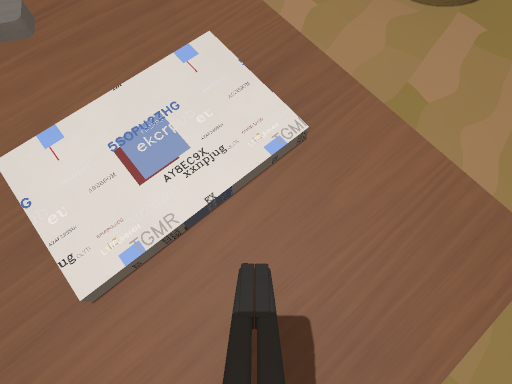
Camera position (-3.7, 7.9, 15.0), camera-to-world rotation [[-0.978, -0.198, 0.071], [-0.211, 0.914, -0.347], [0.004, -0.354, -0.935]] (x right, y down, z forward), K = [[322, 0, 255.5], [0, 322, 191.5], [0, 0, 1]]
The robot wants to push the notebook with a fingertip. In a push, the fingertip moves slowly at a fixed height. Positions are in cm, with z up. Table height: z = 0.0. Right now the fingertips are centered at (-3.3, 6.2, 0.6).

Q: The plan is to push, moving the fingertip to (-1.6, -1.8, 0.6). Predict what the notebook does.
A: It slides, and turns counterclockwise by about 20° (seen from above).

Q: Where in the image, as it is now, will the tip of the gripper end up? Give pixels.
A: (256, 111)
